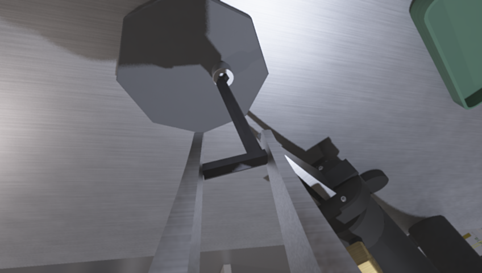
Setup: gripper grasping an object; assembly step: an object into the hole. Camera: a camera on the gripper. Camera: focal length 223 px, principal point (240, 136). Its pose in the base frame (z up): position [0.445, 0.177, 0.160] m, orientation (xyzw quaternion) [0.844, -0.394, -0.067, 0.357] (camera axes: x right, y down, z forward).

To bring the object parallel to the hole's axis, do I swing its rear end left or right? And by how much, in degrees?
left, 7 degrees

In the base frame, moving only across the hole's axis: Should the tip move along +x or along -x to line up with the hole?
+x

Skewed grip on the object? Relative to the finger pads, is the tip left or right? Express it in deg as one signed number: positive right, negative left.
-12

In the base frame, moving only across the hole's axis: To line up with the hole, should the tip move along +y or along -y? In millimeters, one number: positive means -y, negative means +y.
0

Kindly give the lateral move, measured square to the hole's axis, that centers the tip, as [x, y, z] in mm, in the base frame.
[2.8, 0.0, 0.0]

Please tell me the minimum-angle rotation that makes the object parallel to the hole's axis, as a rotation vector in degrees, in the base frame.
[-6, -4, 0]

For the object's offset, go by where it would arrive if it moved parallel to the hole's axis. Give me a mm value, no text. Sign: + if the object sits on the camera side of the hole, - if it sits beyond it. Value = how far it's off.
-2

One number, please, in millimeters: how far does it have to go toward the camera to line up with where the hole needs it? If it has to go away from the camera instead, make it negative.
+2 mm

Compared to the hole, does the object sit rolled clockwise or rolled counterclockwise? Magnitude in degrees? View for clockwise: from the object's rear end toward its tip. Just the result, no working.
counterclockwise, 3 degrees

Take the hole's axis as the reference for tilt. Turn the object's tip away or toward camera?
away

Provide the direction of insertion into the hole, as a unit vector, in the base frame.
[0.00, 0.00, -1.00]

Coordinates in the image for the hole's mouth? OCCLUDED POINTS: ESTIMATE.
(223, 78)

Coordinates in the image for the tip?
(221, 82)

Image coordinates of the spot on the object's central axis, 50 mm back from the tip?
(242, 126)

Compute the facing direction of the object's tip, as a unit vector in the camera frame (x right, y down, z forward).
[-0.29, -0.65, 0.70]

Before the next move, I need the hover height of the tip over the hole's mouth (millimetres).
2 mm

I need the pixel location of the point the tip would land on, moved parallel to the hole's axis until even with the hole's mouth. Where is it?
(220, 81)

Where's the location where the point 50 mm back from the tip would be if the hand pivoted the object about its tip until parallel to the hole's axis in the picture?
(230, 127)

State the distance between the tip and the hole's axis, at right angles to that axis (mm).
3 mm
